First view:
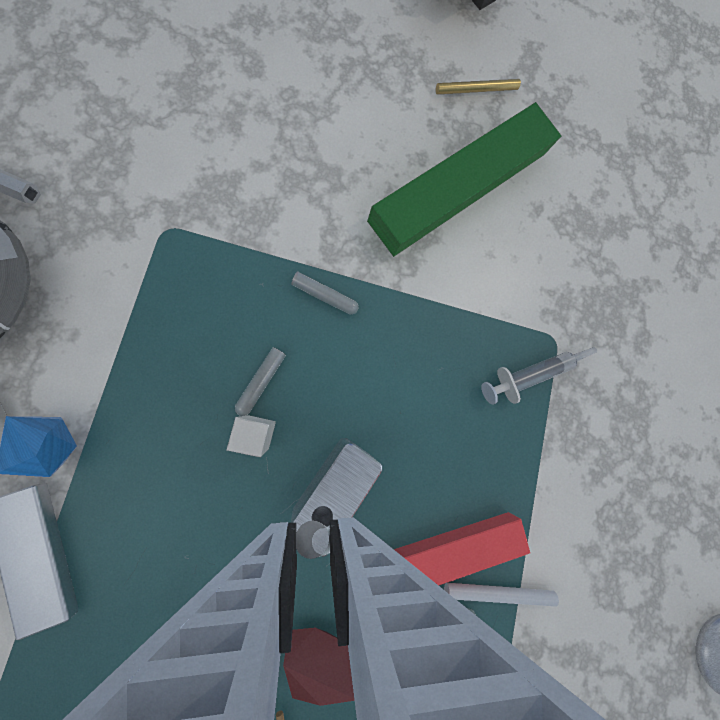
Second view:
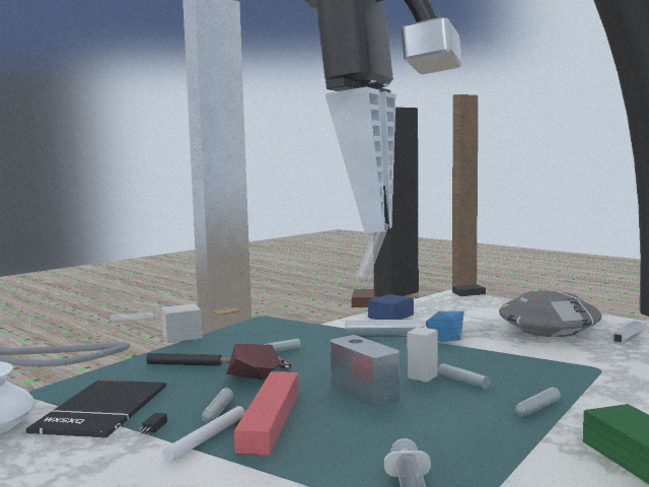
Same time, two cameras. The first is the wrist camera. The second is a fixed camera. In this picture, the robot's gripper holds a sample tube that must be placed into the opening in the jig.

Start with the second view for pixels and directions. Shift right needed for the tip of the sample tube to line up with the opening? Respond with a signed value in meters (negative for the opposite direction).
-0.004
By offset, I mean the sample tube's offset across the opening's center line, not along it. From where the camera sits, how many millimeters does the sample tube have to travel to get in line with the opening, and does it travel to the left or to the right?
4 mm, to the left
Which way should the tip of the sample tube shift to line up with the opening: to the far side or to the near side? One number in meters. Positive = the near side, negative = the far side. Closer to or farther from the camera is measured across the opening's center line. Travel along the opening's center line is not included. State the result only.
-0.001
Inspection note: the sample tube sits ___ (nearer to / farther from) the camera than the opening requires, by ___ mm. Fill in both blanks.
Nearer to, 1 mm
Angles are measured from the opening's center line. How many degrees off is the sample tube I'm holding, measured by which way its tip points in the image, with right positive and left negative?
-21.4°
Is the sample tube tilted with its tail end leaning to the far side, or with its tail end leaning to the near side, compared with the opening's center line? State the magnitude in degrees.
near side, 0.2 deg
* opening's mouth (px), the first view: (322, 517)
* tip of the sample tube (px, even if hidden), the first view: (324, 541)
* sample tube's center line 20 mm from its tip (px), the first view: (319, 540)
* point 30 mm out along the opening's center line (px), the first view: (324, 538)
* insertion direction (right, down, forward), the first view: [-0.13, 0.13, 0.98]
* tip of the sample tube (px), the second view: (360, 281)
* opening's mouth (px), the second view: (355, 341)
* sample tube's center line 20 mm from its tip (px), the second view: (370, 256)
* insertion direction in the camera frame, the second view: [0.02, 0.99, 0.14]
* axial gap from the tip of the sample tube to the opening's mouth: 0.046 m
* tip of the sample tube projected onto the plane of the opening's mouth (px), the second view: (361, 341)
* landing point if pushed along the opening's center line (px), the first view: (321, 508)
